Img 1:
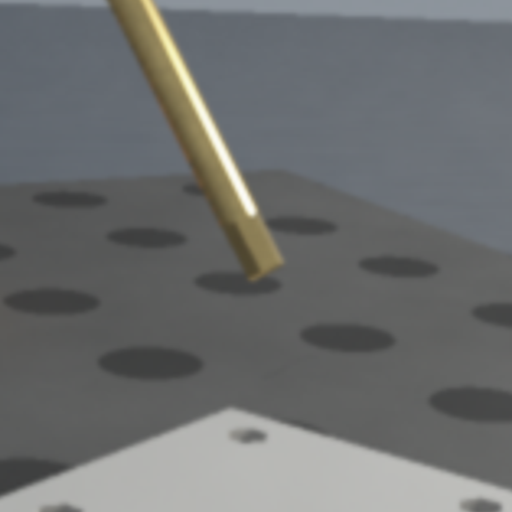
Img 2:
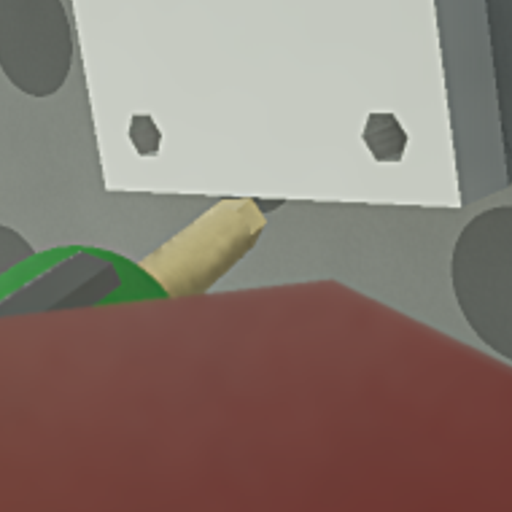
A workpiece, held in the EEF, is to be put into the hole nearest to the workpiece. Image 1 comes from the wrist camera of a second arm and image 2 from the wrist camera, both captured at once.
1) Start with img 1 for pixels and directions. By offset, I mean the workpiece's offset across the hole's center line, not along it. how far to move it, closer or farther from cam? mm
closer, 3 mm
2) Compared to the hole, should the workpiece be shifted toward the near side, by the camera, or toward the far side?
Toward the near side, 3 mm.
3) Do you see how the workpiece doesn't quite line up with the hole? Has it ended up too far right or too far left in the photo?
It's ended up too far right.
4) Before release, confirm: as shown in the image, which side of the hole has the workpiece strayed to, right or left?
Right
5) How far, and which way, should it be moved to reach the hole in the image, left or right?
2 mm left
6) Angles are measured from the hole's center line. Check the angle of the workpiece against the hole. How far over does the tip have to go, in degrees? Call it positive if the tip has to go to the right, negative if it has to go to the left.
-29°
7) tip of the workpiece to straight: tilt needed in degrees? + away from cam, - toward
+17°
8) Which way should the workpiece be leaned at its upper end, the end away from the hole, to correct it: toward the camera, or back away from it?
Toward the camera
